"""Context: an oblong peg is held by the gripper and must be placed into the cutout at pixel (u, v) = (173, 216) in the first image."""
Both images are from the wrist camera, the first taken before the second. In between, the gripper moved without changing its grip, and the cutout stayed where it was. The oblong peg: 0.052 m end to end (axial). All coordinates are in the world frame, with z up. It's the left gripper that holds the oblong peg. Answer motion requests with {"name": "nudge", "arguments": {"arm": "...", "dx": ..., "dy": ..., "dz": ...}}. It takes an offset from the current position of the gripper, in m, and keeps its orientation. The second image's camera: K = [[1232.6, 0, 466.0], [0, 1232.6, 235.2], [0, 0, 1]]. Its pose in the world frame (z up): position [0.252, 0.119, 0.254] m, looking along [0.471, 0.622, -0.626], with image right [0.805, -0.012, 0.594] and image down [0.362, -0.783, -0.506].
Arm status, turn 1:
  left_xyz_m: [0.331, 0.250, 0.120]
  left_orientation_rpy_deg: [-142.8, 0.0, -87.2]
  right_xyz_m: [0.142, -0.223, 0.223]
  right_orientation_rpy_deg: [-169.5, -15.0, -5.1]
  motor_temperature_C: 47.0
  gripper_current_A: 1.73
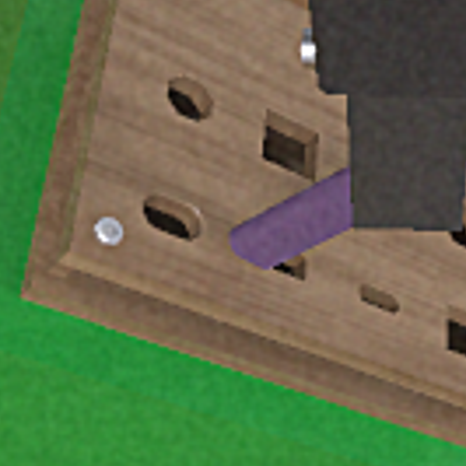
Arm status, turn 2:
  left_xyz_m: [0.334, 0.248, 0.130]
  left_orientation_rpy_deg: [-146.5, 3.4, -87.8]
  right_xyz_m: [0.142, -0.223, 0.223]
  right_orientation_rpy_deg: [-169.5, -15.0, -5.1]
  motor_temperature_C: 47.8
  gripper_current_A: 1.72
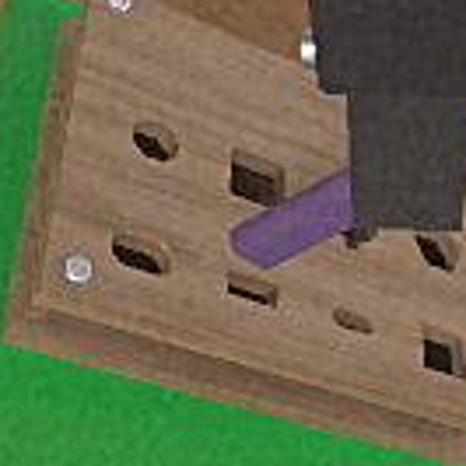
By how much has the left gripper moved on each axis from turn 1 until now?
[0.003, -0.002, 0.010]
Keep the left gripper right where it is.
{"name": "nudge", "arguments": {"arm": "left", "dx": 0.000, "dy": 0.000, "dz": 0.000}}
